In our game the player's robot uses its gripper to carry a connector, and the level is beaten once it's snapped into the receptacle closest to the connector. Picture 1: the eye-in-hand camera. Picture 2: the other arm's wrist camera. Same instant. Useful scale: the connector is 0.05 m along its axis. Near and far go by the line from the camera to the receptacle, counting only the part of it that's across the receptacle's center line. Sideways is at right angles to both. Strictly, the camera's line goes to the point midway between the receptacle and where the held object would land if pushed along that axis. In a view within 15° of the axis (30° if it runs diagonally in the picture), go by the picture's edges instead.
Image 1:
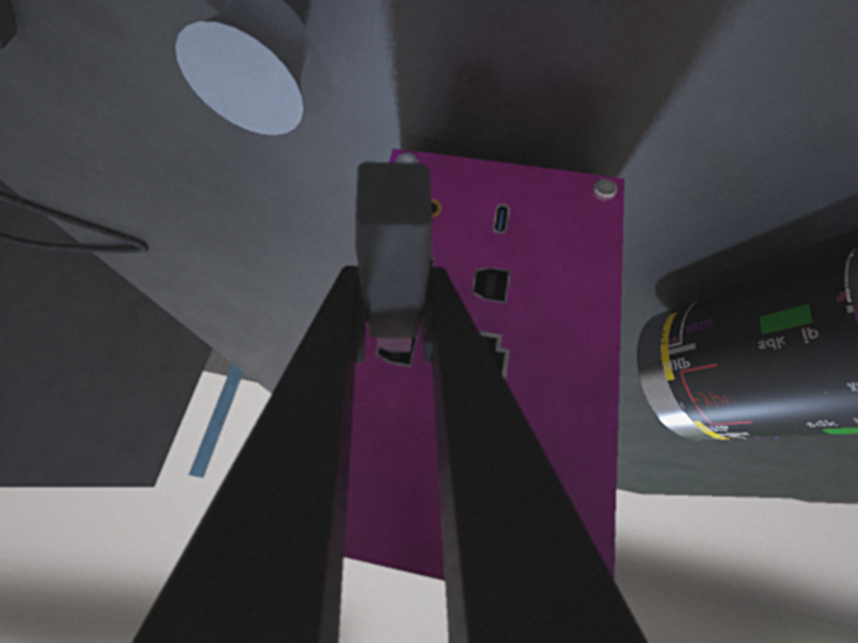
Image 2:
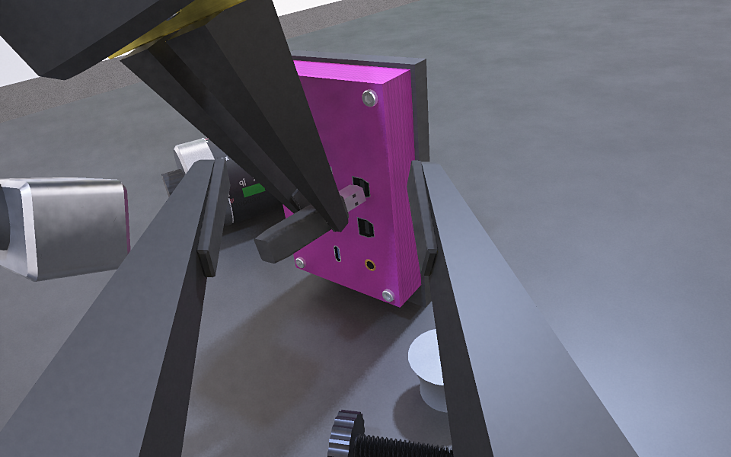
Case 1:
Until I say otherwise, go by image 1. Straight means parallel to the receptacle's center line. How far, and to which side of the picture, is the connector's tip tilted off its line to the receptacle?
5.5° to the left
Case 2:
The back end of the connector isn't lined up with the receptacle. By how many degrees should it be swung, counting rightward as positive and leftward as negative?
-5.5°
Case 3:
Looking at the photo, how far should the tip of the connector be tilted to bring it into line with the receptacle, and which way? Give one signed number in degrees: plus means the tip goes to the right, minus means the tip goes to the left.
5.5°
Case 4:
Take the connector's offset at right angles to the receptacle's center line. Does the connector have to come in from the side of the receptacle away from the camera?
Yes
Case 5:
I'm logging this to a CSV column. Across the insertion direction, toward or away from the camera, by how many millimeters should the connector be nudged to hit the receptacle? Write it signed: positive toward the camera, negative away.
1.3
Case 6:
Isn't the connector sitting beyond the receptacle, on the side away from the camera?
Yes
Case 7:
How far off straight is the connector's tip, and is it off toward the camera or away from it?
2.7°, away from the camera
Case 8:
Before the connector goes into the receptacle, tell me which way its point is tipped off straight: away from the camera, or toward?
Away
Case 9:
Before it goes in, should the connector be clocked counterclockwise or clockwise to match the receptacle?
clockwise
